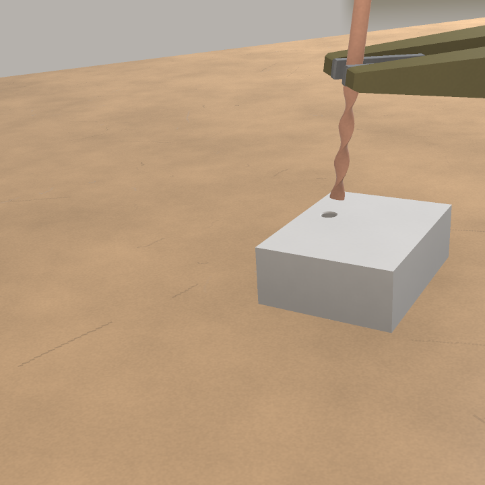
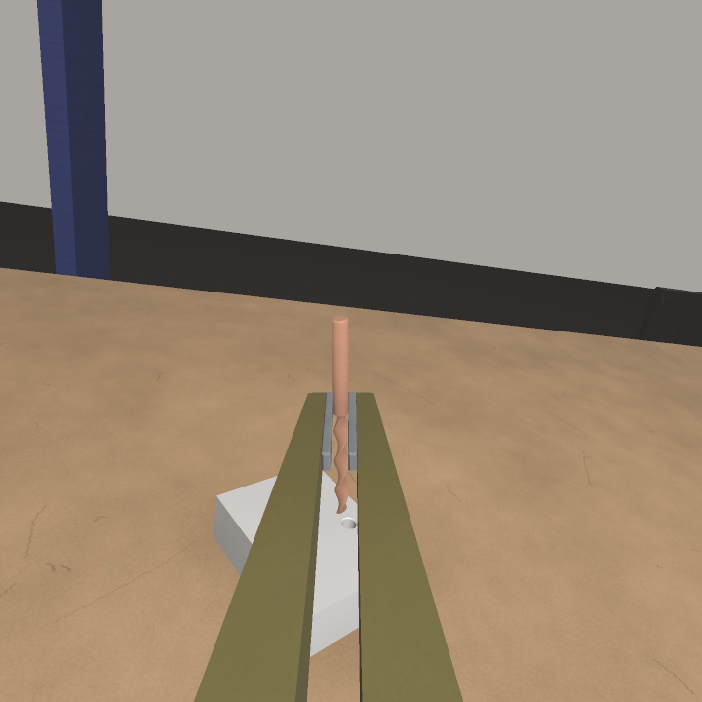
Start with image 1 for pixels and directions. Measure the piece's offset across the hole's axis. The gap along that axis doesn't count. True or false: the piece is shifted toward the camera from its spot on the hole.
True
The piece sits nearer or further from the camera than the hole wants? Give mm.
Nearer, 2.5 mm.
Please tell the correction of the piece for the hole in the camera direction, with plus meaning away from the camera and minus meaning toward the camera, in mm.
+2.5 mm
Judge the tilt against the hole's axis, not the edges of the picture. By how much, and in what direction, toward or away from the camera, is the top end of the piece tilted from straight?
7° toward the camera
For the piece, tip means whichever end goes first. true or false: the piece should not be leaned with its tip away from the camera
true
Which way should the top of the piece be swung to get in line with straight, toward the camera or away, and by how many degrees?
Away from the camera, 7°
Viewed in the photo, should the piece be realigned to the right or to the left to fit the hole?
Left
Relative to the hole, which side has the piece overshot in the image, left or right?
Right
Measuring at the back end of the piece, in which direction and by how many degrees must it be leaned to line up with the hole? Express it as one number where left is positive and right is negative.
+7°
